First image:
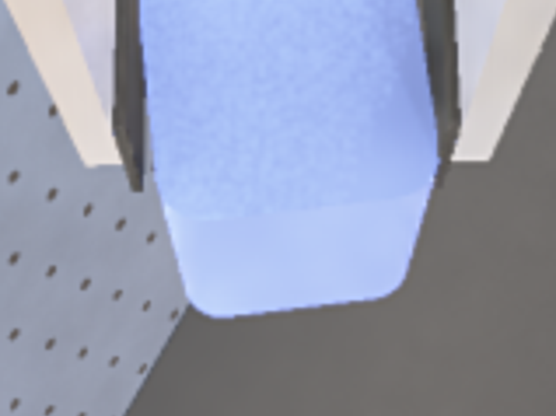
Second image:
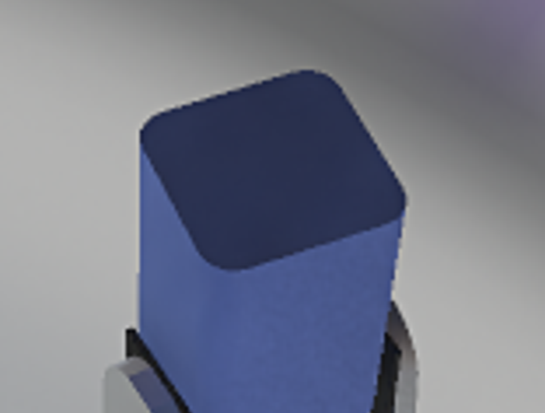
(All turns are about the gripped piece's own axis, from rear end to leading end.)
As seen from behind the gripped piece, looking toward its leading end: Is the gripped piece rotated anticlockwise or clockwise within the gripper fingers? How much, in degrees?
anticlockwise, 6 degrees
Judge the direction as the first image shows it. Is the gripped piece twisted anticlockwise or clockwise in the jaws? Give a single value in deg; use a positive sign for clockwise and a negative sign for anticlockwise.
-6
